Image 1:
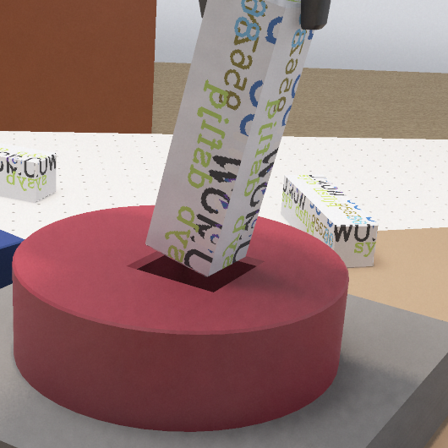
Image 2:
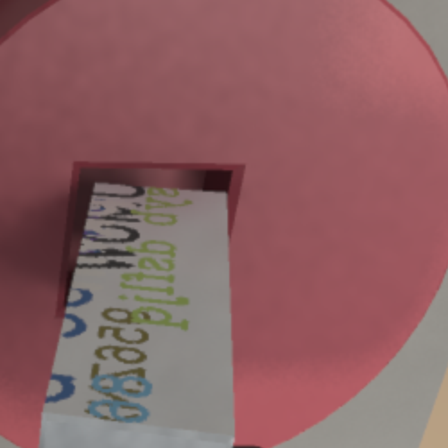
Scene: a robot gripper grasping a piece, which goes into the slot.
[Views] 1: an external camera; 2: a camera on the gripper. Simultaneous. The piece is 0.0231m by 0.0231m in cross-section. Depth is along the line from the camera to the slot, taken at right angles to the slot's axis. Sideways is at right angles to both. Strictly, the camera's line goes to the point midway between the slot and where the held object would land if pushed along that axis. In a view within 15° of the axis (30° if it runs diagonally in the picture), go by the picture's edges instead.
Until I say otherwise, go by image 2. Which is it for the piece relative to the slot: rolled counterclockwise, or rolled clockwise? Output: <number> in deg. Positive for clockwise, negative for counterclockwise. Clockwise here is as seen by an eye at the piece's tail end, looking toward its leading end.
0
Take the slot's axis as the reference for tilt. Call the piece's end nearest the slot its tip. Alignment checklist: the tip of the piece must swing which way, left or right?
left
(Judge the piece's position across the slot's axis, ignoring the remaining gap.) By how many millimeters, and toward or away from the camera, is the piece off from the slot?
1.1 mm toward the camera.
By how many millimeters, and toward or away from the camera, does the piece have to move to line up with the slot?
1.1 mm away from the camera.
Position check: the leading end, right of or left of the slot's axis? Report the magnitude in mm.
0.6 mm right
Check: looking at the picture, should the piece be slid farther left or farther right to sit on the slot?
Farther left
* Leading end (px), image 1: (195, 252)
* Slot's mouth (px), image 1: (197, 263)
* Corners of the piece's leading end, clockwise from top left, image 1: (147, 246), (185, 230), (241, 258), (206, 277)
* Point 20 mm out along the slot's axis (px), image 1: (200, 203)
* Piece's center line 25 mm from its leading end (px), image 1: (216, 179)
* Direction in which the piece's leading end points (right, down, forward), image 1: [-0.28, 0.87, 0.41]
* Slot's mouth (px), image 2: (146, 244)
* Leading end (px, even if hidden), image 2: (150, 246)
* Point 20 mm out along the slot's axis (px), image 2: (165, 286)
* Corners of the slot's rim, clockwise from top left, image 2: (81, 170), (235, 172), (206, 313), (64, 310)
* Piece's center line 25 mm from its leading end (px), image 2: (144, 304)
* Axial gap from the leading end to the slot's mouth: 4.1 mm
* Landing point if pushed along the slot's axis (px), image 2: (146, 238)
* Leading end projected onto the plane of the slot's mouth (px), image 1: (195, 264)
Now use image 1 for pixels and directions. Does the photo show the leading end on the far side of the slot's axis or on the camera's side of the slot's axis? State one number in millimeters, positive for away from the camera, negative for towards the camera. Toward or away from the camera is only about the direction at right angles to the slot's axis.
-1.1
